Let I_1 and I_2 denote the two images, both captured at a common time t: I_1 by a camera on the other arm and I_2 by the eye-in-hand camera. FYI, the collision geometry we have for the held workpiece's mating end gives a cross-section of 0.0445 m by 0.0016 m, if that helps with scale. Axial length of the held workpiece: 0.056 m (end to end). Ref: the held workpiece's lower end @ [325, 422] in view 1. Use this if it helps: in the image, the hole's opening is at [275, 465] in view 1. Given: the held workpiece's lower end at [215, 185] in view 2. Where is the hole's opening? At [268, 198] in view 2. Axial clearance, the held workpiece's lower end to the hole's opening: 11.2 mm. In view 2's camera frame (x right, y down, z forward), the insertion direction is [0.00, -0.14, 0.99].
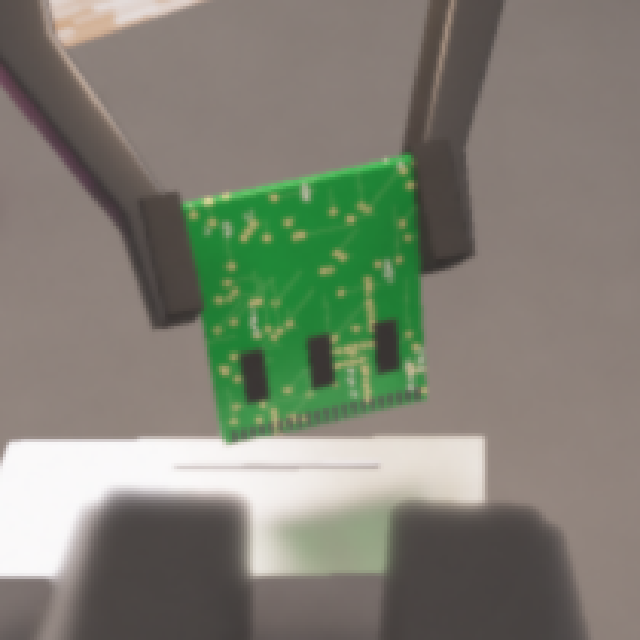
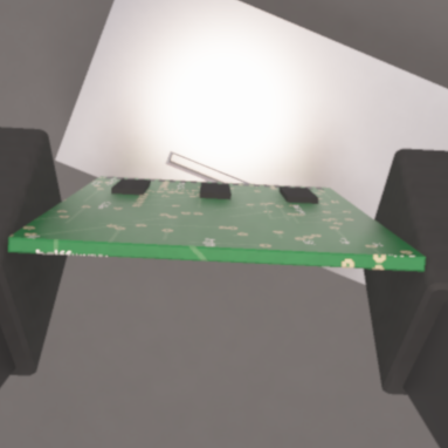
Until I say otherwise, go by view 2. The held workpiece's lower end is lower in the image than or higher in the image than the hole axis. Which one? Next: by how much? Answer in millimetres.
Higher, 4.0 mm
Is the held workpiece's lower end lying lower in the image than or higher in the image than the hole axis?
Higher
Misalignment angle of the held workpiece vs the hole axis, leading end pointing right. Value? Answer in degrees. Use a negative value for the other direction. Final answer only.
-1
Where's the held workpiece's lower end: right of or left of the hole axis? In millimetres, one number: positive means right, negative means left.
-11.0
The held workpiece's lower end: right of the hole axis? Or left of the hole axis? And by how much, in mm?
Left, 11.0 mm
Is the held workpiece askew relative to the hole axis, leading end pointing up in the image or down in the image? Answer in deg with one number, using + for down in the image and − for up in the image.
0
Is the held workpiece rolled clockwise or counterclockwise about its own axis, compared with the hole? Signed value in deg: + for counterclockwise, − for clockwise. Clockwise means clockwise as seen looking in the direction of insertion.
19
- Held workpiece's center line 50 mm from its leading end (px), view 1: [301, 209]
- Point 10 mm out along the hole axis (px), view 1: [271, 428]
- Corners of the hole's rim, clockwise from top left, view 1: [174, 464], [378, 461], [378, 467], [173, 469]
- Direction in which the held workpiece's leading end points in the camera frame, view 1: [0.09, 0.72, 0.69]
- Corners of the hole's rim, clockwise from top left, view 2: [171, 153], [366, 232], [362, 241], [168, 162]
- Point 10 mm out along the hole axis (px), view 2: [271, 205]
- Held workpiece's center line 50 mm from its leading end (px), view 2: [217, 242]
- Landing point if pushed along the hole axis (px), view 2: [216, 179]
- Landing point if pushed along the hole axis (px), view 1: [329, 464]
